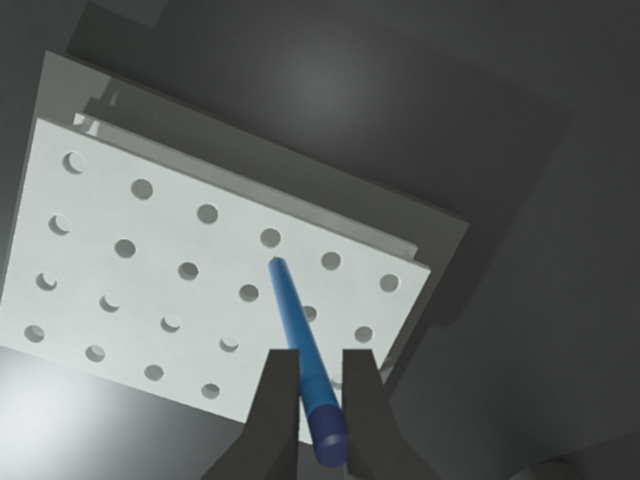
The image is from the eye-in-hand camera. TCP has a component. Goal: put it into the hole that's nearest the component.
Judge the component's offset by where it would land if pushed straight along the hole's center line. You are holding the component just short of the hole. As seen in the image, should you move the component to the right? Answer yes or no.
No
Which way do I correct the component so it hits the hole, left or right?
left
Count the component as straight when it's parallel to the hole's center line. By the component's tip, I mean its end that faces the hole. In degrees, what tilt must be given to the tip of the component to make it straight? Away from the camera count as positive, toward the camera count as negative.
-4°
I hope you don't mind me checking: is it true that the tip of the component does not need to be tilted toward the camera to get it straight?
No
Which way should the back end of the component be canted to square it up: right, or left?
It should be canted left.
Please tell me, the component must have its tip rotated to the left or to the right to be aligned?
To the right.
